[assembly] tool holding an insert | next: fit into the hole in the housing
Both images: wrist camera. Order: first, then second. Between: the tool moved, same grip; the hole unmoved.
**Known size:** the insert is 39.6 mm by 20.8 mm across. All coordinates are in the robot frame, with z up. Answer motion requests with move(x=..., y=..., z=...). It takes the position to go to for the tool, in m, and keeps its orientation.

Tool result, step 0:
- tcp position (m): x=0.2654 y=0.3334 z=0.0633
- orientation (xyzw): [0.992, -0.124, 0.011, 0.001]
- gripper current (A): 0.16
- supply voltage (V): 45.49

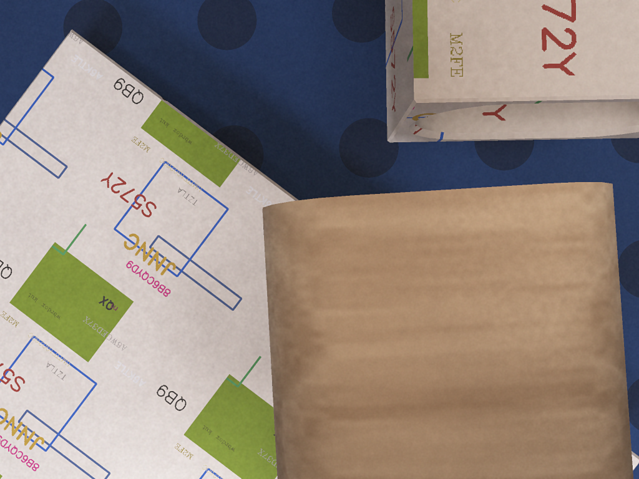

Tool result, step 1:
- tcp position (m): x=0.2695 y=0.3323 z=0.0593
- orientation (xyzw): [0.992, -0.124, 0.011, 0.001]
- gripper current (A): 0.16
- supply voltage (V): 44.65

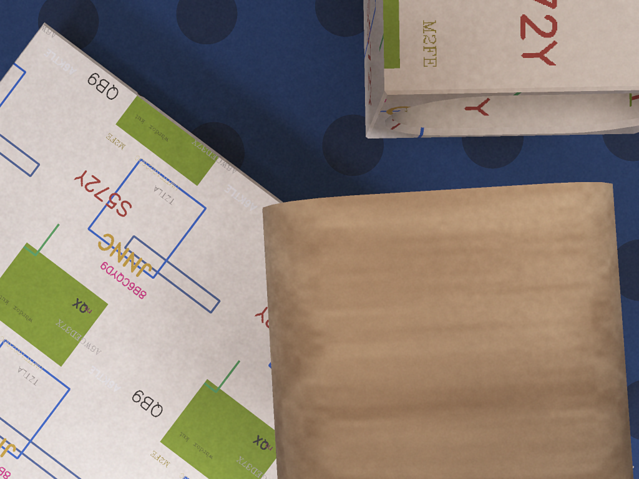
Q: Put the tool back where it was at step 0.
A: move(x=0.2654, y=0.3334, z=0.0633)

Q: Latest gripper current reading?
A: 0.16 A
